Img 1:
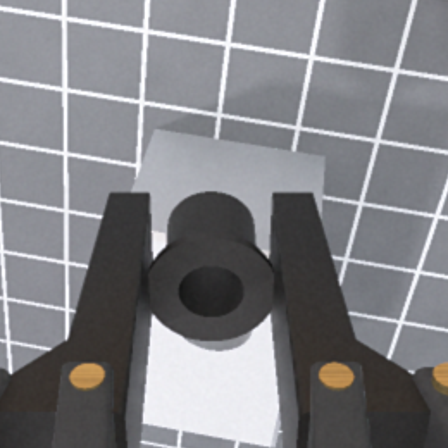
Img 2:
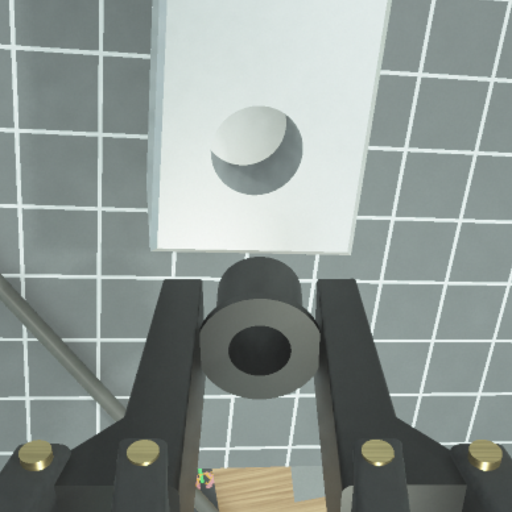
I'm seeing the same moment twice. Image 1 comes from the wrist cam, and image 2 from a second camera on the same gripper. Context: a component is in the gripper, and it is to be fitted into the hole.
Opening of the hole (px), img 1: (212, 322)
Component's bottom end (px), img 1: (211, 228)
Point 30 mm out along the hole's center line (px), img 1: (191, 431)
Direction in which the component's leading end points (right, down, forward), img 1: [0.00, -0.52, 0.86]
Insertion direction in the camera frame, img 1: [0.15, -0.58, 0.80]
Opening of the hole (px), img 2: (257, 151)
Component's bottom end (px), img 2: (259, 292)
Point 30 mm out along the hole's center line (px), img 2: (284, 208)
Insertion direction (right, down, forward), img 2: [-0.15, -0.44, 0.88]
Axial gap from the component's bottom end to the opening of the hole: 3.0 mm
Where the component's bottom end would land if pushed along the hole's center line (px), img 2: (257, 285)
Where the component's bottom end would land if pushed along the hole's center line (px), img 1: (213, 219)
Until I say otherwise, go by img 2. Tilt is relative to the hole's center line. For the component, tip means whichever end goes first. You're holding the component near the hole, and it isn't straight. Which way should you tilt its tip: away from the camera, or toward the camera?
away
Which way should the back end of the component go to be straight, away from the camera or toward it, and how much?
Toward the camera, 2 degrees.
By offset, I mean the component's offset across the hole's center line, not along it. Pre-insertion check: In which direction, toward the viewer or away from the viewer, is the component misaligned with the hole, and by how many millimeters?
Away from the viewer, 28.8 mm
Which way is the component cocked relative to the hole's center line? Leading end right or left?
Right
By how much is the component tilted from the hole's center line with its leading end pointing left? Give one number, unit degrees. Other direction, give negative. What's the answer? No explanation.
-10
